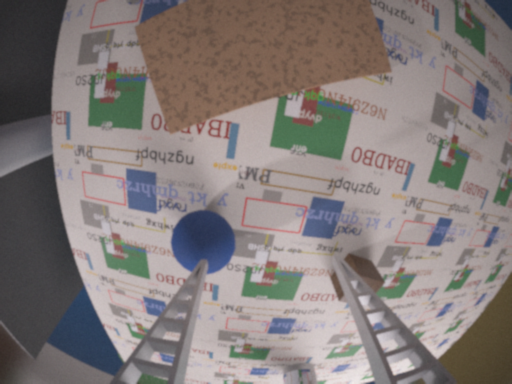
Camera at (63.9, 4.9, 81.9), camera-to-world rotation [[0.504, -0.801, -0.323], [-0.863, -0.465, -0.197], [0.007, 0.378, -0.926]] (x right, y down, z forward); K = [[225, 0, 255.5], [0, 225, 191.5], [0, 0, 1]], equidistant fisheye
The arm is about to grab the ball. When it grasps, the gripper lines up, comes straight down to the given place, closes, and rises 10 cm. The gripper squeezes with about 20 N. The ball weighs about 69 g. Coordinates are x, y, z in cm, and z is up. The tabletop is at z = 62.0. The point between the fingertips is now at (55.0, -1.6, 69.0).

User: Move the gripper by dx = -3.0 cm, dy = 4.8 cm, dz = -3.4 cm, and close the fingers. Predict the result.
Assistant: It's held firmly, and lifts cleanly.

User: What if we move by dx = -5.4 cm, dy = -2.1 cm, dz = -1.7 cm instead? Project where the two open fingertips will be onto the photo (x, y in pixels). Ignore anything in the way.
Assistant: (208, 295) and (307, 293)
